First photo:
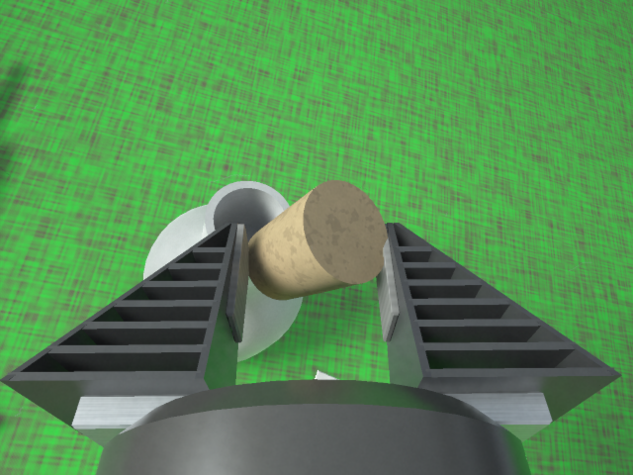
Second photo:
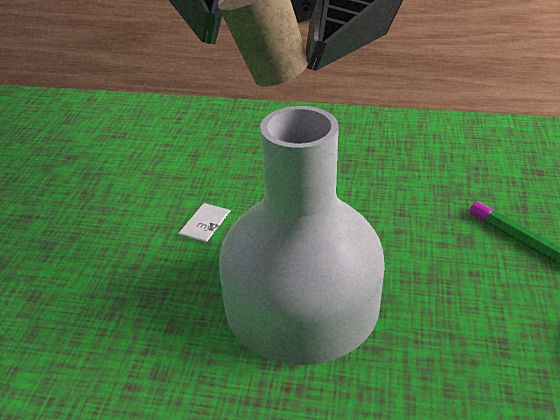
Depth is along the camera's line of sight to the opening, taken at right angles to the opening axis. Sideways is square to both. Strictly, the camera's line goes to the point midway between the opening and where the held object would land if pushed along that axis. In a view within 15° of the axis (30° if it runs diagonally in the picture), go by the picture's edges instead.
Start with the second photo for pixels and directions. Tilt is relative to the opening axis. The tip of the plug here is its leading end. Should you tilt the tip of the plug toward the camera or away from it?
away
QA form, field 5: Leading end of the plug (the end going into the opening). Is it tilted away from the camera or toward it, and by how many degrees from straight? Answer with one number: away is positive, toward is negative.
-2°
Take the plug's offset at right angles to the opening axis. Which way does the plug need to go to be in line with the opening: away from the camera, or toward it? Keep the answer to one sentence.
It needs to go toward the camera.
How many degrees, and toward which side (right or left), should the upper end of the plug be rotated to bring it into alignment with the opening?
18° to the right
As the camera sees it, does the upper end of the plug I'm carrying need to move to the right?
Yes
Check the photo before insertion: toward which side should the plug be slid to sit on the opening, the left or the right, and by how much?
The right, 6.4 mm
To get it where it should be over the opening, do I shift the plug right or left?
right
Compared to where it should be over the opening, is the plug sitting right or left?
left
